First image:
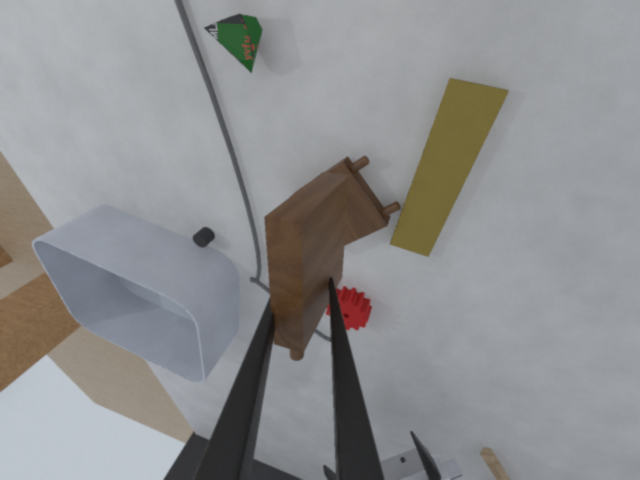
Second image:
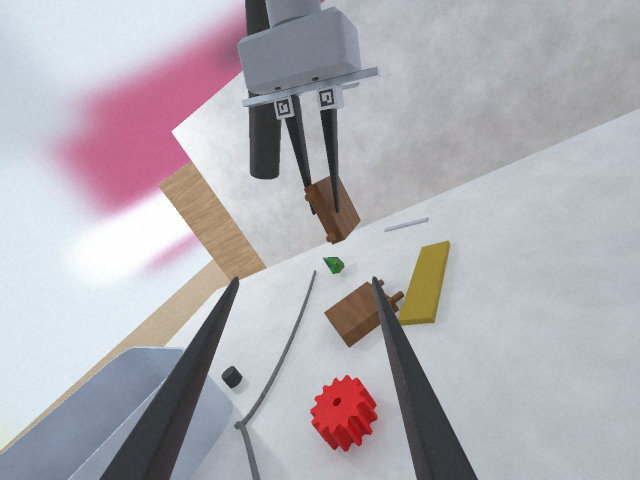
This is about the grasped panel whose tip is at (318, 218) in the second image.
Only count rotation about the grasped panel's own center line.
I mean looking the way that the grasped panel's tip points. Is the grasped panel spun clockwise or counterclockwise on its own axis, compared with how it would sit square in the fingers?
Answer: clockwise
